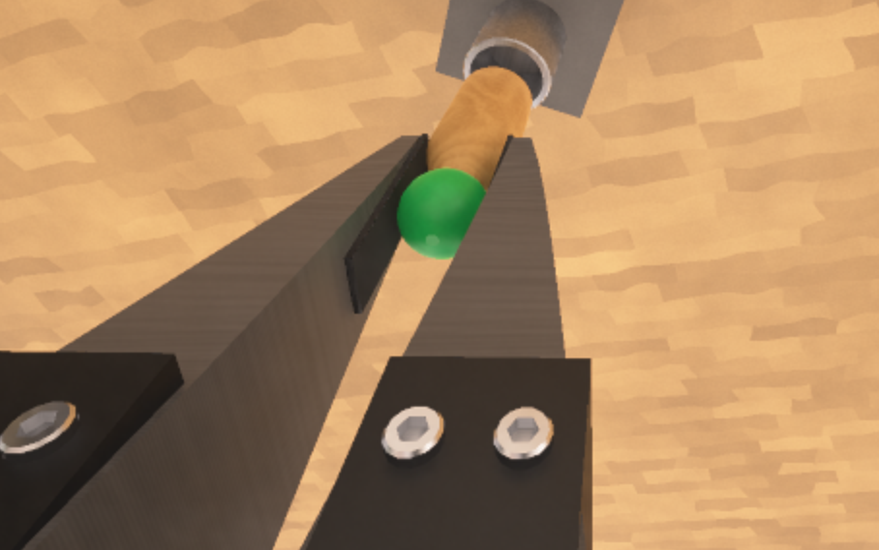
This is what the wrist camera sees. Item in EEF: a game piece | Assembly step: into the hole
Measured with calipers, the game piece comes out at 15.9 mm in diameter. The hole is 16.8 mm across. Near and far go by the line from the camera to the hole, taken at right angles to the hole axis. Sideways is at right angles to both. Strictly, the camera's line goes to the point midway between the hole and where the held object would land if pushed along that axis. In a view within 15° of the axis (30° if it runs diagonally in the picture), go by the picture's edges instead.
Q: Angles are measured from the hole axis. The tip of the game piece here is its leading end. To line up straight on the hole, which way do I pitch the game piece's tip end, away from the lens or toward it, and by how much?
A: Toward the lens, 11°

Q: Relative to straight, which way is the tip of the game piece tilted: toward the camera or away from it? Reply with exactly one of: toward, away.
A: away

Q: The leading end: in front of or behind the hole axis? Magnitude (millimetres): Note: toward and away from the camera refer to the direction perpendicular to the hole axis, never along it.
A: Behind, 2 mm

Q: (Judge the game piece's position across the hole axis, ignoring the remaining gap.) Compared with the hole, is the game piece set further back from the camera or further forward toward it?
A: Further back

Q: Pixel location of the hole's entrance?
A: [506, 77]

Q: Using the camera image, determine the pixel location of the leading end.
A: [496, 99]

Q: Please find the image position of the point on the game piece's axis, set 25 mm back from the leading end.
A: [470, 155]

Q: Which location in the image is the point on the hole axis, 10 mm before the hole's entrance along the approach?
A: [494, 102]

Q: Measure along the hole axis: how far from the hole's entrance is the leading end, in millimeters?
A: 6 mm

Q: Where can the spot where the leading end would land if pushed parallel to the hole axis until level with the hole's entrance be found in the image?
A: [503, 84]

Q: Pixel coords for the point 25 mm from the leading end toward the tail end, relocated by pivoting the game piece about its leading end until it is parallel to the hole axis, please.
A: [462, 174]
